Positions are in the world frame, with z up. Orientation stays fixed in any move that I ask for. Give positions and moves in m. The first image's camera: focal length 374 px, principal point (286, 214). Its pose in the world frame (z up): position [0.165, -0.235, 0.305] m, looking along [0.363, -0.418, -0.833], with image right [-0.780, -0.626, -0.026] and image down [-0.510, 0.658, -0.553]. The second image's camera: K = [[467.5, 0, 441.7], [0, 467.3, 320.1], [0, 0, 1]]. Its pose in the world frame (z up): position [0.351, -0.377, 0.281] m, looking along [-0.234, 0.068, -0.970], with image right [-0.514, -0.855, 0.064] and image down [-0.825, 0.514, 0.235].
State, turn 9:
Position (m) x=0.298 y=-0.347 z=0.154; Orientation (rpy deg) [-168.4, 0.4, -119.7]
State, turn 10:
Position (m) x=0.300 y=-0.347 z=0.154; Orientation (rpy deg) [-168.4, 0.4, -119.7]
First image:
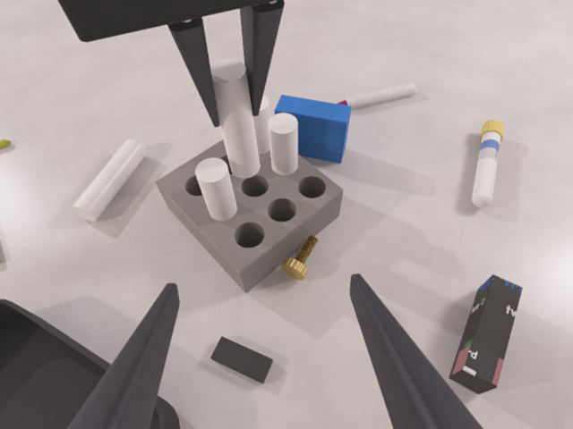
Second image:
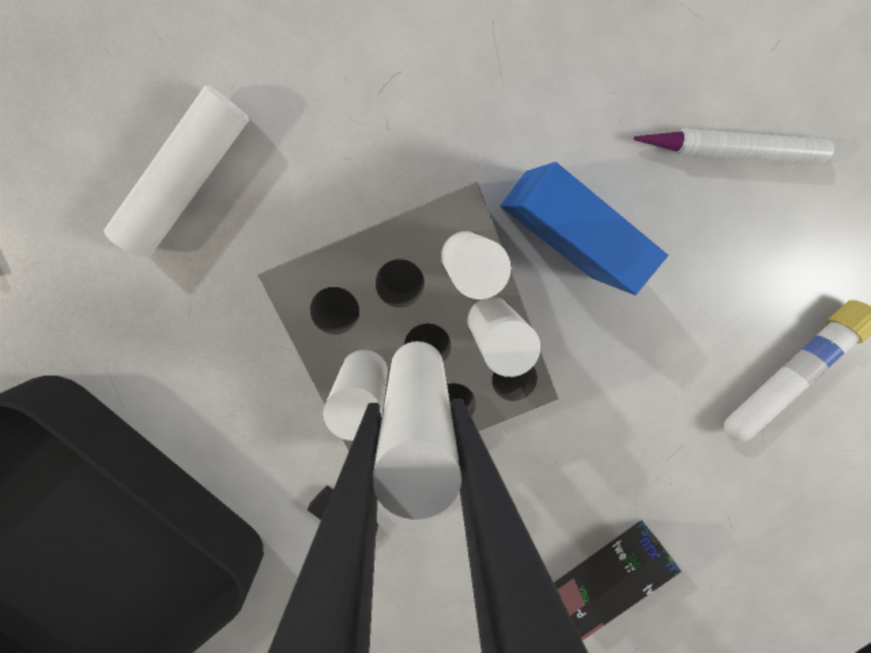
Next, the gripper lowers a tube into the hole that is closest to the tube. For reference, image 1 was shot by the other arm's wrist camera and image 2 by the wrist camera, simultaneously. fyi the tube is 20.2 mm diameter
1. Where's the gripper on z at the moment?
0.154 m
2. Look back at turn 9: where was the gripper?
x=0.298 y=-0.347 z=0.154
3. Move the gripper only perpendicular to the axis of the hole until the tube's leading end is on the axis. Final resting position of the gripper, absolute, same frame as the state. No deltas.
x=0.298 y=-0.351 z=0.154
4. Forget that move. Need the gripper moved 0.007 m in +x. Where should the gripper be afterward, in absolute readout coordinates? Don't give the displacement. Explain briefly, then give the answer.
Now at x=0.300 y=-0.347 z=0.154
Move by x=0.007 y=0.000 z=0.000
x: 0.300 + 0.007 = 0.307
y: -0.347 + 0.000 = -0.347
z: 0.154 + 0.000 = 0.154
Answer: x=0.307 y=-0.347 z=0.154
